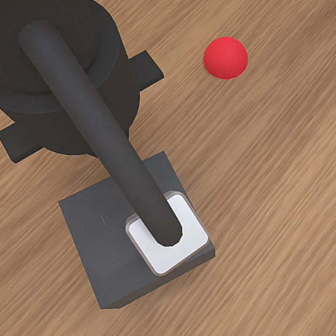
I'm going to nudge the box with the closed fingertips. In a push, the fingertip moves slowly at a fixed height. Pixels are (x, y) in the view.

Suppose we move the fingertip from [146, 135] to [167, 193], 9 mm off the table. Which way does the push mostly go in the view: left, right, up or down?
down

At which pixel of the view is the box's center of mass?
[141, 230]

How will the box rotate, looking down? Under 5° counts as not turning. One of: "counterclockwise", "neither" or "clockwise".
clockwise
